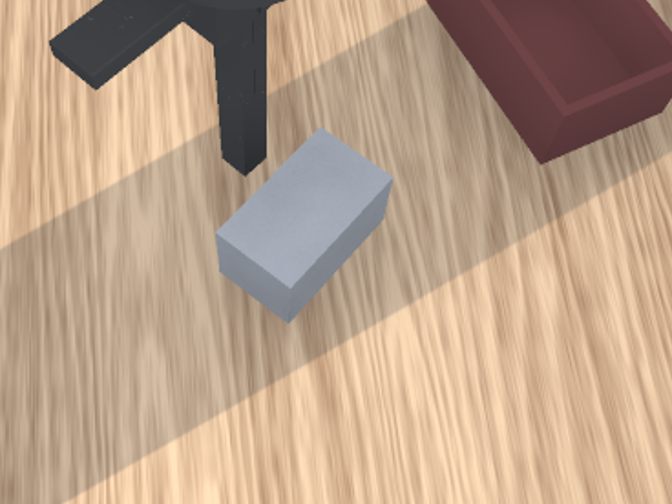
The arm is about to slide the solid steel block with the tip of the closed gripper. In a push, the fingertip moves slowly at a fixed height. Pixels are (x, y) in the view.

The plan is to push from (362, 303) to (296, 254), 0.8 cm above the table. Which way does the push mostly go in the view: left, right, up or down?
left

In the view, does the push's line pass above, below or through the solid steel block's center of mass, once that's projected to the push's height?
Below it

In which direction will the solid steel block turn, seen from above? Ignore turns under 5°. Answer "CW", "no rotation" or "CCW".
CW
